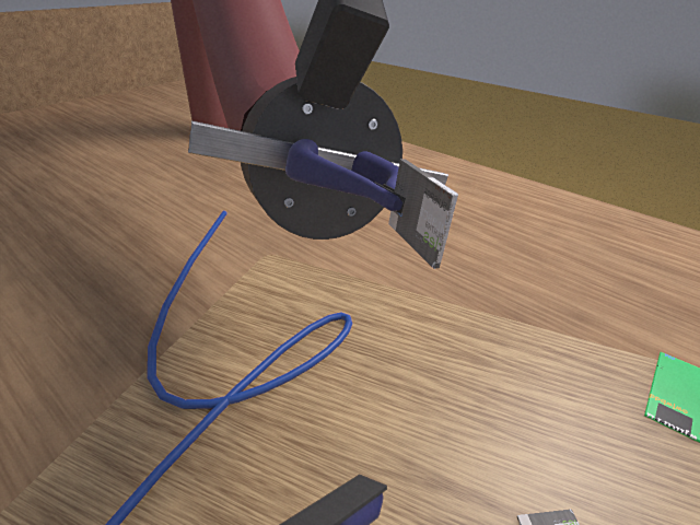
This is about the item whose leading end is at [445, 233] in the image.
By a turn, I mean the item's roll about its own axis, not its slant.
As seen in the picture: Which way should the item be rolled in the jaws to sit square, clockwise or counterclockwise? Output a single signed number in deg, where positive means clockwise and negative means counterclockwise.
10
